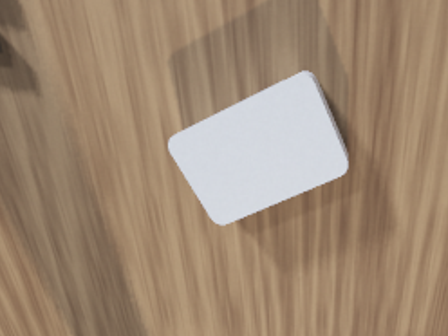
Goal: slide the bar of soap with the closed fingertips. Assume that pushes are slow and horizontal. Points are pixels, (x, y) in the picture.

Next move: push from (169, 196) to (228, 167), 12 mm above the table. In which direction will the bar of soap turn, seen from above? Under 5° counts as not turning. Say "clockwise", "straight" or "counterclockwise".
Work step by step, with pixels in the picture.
In the picture, it goes mostly right.
The center of mass is at (262, 150).
The push's line passes through the center of mass.
Pushing right, through the center of mass, slides it with almost no turn.
Answer: straight
